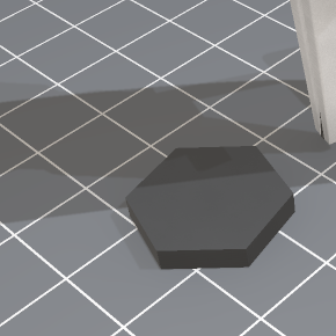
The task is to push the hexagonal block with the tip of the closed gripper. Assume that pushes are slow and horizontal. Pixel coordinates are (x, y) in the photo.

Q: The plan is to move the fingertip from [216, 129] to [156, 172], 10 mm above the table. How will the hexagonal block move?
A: It slides, and turns counterclockwise by about 25° (seen from above).
